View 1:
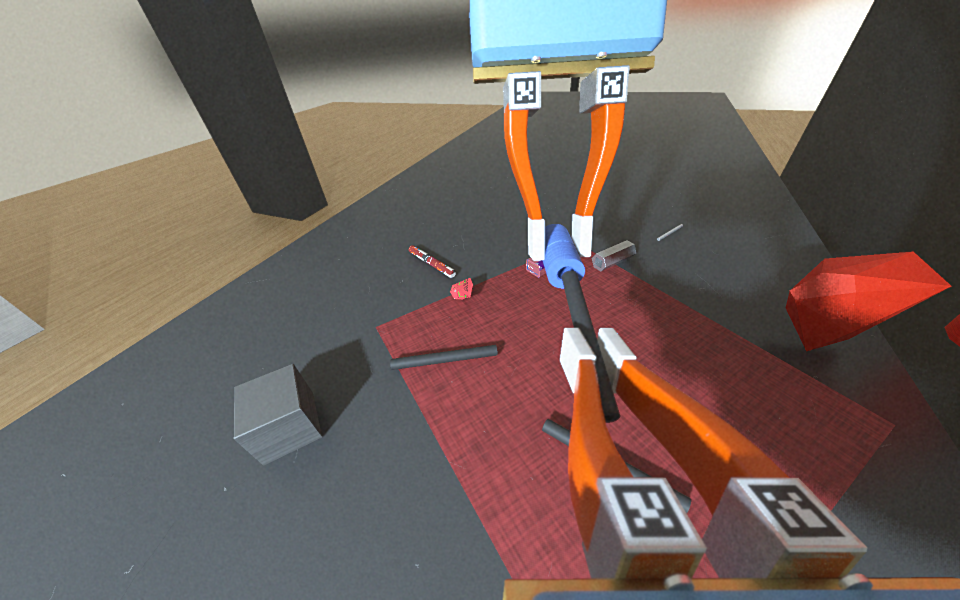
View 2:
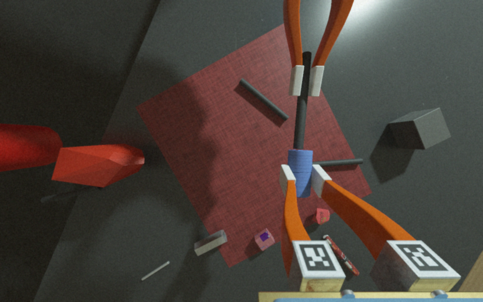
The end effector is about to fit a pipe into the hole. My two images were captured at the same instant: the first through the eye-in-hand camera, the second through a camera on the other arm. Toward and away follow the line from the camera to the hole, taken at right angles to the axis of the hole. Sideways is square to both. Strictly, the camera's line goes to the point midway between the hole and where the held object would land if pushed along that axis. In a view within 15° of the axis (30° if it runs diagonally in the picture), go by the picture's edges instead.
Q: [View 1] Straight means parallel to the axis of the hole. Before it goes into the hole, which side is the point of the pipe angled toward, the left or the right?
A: It's angled toward the right.
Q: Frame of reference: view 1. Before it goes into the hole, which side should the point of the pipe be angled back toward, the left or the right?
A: It should be angled back toward the left.
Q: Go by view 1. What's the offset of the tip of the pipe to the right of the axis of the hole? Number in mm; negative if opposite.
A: +1.3
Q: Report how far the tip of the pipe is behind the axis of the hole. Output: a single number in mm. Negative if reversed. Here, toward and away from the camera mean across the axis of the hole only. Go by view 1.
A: +1.6
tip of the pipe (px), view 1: [569, 276]
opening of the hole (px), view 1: [566, 274]
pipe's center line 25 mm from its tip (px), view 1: [577, 305]
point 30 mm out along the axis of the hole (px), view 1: [578, 307]
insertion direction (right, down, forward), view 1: [-0.03, -0.66, 0.75]
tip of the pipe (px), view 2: [298, 148]
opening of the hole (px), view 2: [300, 150]
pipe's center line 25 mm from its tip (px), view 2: [300, 123]
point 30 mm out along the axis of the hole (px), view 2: [301, 119]
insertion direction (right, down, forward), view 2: [-0.03, 1.00, 0.06]
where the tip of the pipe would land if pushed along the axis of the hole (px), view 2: [298, 150]
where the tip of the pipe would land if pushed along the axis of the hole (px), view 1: [569, 275]
